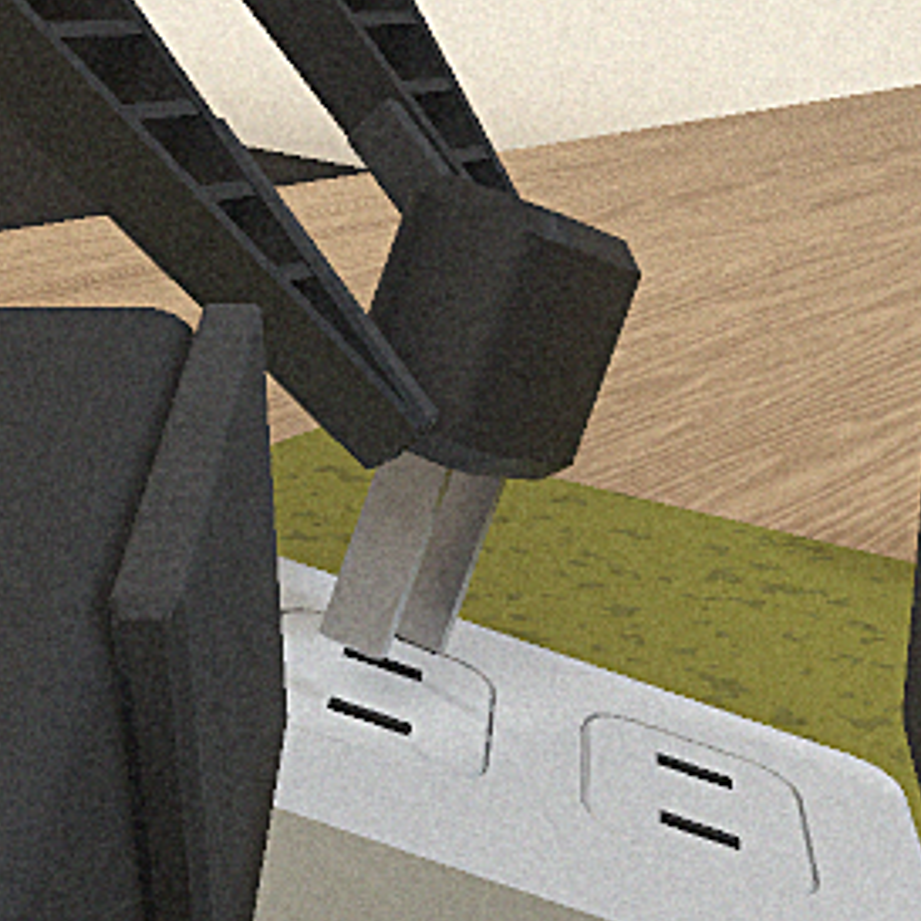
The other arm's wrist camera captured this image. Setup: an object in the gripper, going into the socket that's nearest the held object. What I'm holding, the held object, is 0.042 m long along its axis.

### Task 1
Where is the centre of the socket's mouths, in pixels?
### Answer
(376, 688)
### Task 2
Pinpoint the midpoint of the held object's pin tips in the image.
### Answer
(381, 645)
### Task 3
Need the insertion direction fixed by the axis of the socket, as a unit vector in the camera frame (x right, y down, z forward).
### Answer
[-0.34, 0.90, 0.27]
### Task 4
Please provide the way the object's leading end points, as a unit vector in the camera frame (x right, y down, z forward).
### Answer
[-0.34, 0.94, 0.09]
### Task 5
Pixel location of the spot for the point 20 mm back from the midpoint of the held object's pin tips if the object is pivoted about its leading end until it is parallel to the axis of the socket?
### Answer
(454, 445)
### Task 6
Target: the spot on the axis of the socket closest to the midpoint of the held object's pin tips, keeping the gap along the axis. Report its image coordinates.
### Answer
(389, 653)
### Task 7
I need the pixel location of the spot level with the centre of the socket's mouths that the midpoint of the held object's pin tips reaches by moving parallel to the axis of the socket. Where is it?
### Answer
(368, 681)
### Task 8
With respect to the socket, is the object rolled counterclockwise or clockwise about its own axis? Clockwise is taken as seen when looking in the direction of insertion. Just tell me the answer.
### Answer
clockwise
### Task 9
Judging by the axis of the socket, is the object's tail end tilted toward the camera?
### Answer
no
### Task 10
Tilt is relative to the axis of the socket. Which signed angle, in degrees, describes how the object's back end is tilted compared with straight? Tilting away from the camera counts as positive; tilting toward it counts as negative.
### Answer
+11°
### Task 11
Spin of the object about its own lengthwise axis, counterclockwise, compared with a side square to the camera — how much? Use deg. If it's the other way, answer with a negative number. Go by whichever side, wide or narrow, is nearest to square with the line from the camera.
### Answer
-23
